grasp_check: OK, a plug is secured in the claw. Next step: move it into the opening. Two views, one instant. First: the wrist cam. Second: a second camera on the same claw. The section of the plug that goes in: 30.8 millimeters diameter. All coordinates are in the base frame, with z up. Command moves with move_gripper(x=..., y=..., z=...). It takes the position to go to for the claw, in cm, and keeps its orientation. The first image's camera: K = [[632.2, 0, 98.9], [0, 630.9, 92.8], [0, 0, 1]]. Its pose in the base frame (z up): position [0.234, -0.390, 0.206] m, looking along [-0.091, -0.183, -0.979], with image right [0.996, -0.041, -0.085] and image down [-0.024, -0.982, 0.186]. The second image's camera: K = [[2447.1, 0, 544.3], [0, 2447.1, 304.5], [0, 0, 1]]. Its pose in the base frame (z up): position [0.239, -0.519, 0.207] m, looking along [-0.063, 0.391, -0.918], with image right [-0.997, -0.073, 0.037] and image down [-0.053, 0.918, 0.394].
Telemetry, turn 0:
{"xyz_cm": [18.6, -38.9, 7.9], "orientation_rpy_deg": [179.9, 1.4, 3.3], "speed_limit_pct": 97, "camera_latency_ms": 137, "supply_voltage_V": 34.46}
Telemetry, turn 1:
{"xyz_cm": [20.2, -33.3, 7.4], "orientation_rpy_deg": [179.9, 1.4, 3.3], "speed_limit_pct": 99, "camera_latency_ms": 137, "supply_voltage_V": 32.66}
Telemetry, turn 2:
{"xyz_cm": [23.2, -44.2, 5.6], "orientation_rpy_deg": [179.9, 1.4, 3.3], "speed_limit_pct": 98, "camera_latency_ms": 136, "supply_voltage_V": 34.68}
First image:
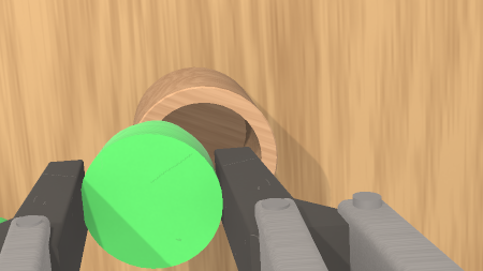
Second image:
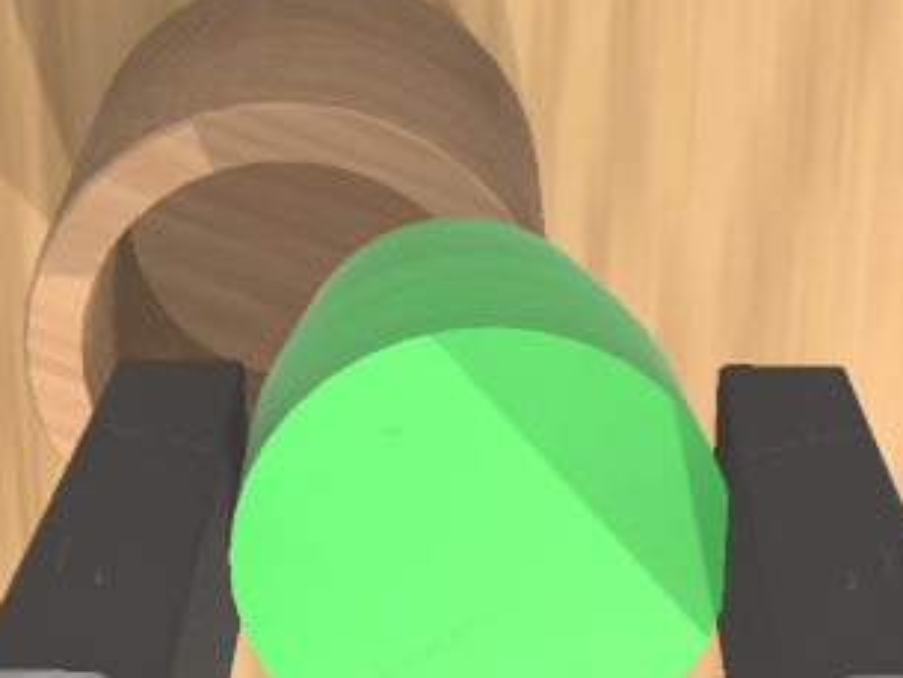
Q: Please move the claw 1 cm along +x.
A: move_gripper(x=24.2, y=-44.2, z=5.6)

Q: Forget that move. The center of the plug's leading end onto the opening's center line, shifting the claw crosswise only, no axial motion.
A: move_gripper(x=24.5, y=-44.1, z=5.6)

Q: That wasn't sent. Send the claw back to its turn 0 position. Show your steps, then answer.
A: Now at [23.2, -44.2, 5.6]
Move by [-4.6, 5.3, 2.3]
x: 23.2 - 4.6 = 18.6
y: -44.2 + 5.3 = -38.9
z: 5.6 + 2.3 = 7.9
So: move_gripper(x=18.6, y=-38.9, z=7.9)
